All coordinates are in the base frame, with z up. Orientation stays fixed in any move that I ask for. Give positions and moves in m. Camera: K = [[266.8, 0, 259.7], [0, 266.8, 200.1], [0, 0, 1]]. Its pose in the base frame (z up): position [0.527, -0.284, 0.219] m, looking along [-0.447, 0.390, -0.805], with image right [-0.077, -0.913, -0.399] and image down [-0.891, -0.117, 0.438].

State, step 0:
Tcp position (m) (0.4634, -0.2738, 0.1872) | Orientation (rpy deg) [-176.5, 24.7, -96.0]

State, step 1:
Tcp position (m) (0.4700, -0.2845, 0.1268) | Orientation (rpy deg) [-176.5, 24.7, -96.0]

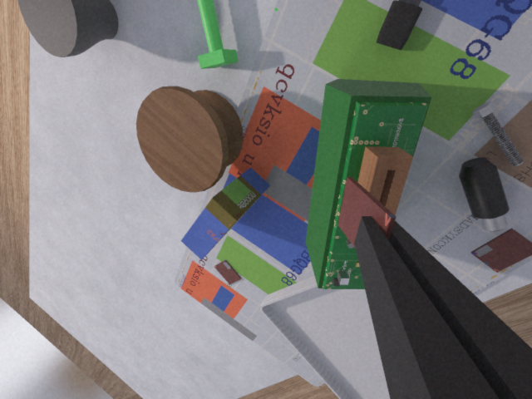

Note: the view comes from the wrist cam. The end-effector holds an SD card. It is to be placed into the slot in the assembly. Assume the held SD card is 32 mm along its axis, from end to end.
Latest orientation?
[-176.5, 24.7, -96.0]
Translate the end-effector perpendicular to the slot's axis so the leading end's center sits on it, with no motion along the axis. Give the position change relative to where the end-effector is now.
(-0.0011, -0.0179, -0.0083)
